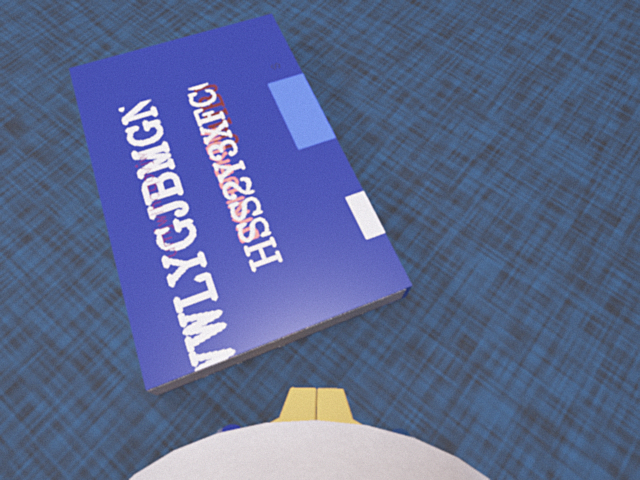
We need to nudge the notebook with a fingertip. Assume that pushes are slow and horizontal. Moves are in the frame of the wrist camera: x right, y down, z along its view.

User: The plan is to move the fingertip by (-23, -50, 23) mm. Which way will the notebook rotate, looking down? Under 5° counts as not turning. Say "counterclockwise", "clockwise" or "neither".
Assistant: neither

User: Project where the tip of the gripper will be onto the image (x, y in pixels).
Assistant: (249, 238)

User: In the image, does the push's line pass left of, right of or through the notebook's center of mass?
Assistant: Through it

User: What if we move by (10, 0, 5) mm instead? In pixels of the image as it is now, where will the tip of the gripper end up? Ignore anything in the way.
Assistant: (350, 400)
